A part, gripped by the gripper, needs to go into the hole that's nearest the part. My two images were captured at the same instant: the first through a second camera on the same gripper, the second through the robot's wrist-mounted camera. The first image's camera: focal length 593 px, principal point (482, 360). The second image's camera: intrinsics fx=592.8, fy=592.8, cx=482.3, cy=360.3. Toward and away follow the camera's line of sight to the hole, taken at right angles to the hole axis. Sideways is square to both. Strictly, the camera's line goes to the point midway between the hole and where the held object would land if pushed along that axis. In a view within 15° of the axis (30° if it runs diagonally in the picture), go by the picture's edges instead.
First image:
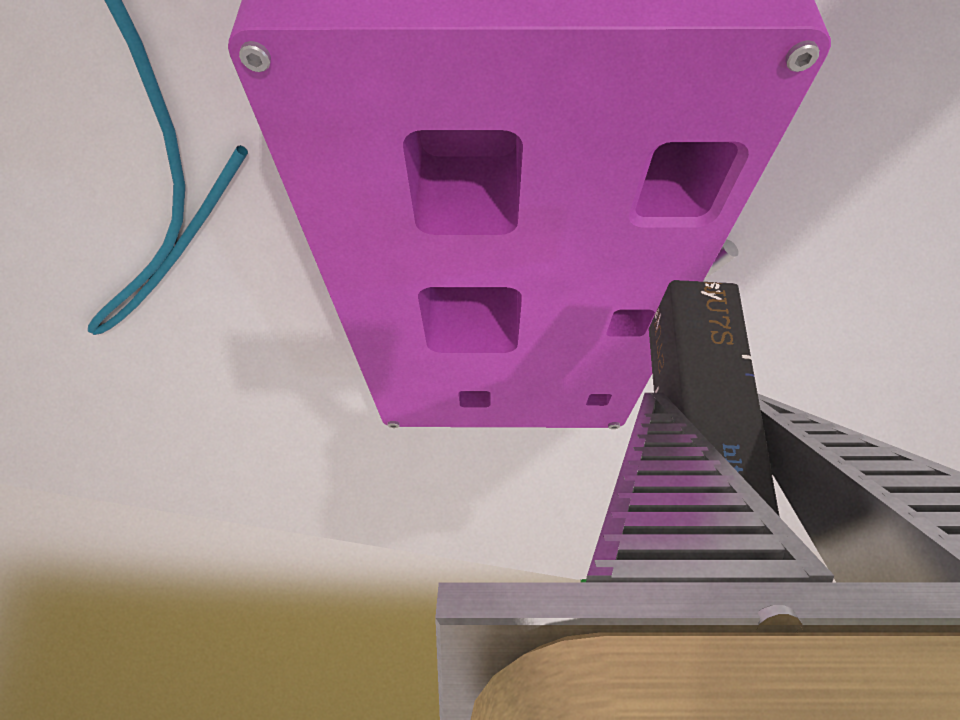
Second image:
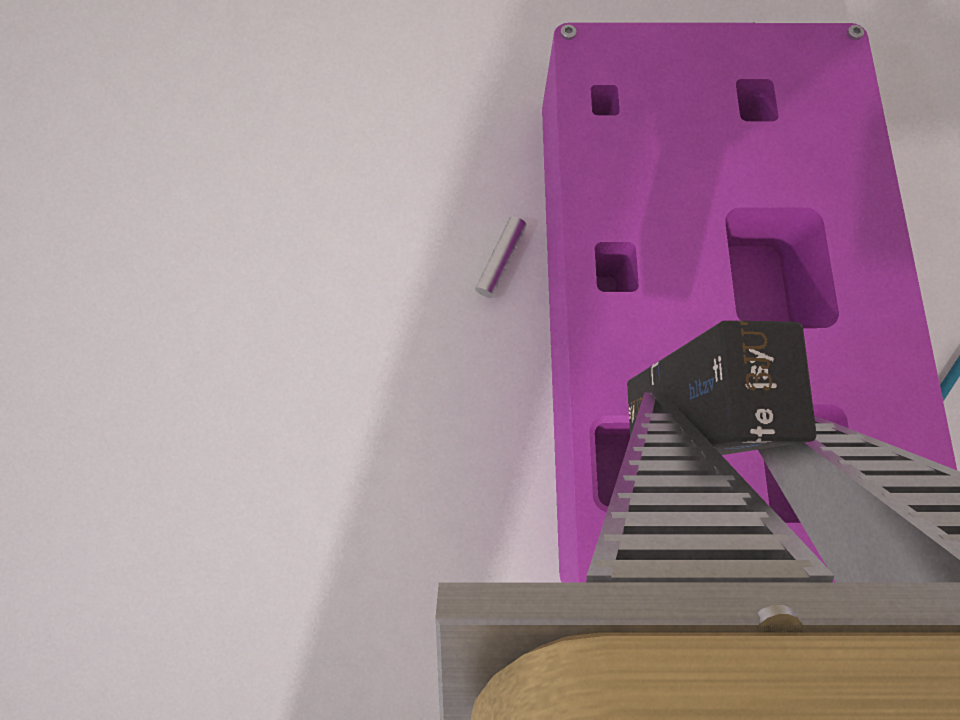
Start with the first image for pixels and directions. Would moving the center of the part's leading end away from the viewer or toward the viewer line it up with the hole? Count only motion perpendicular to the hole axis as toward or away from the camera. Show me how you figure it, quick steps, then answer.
The first image: tip at (690, 306), hole at (684, 188)
The second image: tip at (657, 419), hole at (630, 463)
Let g be the gap along the axis, d the offset away from the first image's camera, and s the offset to the right in the first image
s ≈ -3.9 mm
In the first image it looks 27.6 mm out along the axis: 0.75 g + 0.66 d + 0.01 s = 27.6
In the second image it looks -8.3 mm across the axis (down is positive): -1.0 d + 0.09 s = -8.3
Solving: g = 29.9 mm, d = 7.9 mm
Final answer: toward

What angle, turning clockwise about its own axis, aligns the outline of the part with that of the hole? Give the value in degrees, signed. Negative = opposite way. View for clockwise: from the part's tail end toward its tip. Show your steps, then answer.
Across its tip, its midline runs from (660, 305) to (720, 308)
Matched to the hole, that would run from (660, 305) to (720, 308)
So it's rolled about 0°
Final answer: 0

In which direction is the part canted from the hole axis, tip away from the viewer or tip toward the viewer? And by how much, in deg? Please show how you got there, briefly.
If it were straight, the part would be seen about 59° from end-on
It's seen about 56° from end-on
Its tail end leans 59 - 56 = 3° toward the viewer, so its tip points away from the viewer
Final answer: 3° away

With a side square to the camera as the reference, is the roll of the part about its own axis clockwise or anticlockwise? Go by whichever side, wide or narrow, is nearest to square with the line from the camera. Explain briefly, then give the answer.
Across its tip, its midline runs from (660, 305) to (720, 308)
Square to the camera, that would run from (659, 311) to (722, 302)
So it's rolled about 21° clockwise
Final answer: clockwise
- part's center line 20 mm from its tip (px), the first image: (699, 379)
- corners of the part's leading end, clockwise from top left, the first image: (672, 279), (735, 283), (706, 330), (650, 327)
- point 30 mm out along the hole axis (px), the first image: (704, 286)
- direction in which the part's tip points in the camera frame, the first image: [0.07, -0.87, 0.49]
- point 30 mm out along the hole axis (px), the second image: (658, 453)
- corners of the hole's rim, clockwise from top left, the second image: (595, 421), (659, 421), (666, 506), (599, 506)
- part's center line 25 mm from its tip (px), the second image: (697, 405)
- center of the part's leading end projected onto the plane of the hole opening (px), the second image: (629, 434)
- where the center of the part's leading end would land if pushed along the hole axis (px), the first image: (673, 212)
